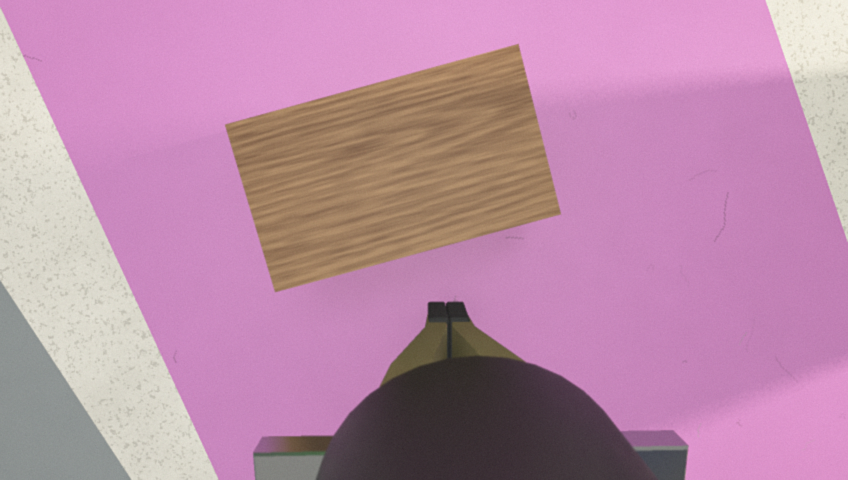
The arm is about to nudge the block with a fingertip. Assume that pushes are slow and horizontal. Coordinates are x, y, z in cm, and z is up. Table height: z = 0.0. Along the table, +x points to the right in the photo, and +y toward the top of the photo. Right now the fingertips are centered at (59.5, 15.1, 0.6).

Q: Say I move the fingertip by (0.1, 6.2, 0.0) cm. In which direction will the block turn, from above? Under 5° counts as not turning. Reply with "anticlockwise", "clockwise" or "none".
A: anticlockwise

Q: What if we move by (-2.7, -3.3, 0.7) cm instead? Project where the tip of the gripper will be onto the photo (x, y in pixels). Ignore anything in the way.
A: (373, 423)
